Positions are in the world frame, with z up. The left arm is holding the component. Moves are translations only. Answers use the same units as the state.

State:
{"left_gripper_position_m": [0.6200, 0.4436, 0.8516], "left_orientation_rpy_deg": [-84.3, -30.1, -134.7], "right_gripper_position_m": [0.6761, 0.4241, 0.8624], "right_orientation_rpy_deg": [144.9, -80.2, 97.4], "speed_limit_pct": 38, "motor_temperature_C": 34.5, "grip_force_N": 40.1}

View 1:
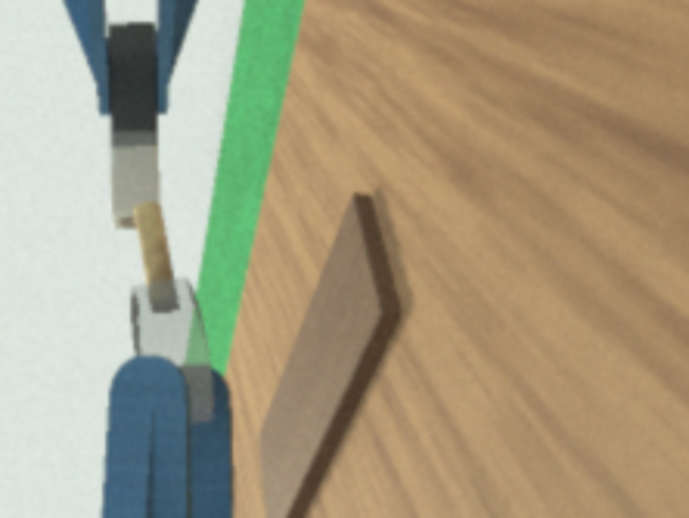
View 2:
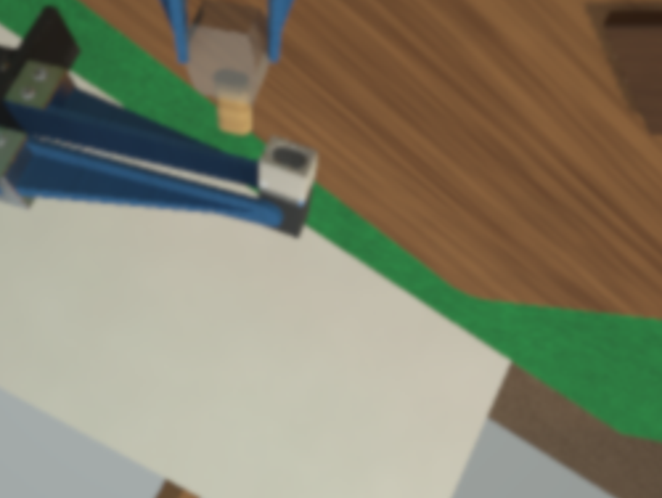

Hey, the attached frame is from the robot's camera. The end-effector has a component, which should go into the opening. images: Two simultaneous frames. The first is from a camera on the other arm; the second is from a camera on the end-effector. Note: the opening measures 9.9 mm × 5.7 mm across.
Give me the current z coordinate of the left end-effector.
0.8516 m
